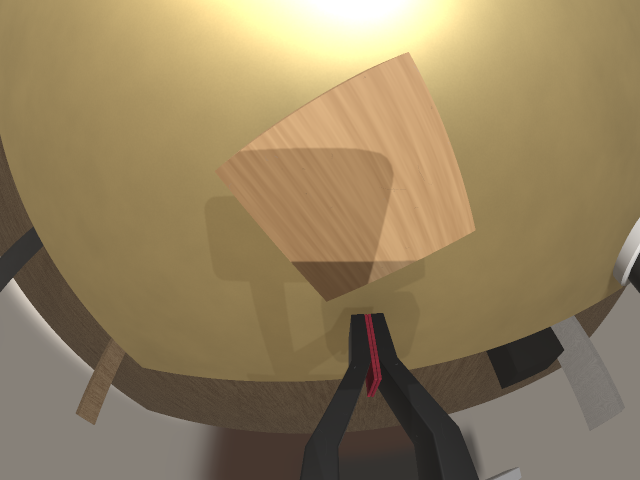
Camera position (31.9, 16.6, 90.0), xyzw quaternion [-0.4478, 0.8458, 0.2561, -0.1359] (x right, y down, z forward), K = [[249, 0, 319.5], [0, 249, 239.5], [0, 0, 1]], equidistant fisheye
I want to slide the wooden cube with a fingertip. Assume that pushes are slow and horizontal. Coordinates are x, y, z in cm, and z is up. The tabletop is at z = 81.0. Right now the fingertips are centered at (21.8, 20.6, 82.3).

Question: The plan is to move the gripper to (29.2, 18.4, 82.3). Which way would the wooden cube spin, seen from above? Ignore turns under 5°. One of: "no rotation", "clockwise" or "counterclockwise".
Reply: clockwise

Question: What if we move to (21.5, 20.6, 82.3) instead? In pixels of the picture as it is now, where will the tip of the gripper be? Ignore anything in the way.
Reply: (367, 328)

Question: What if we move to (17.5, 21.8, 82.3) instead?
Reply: (377, 362)
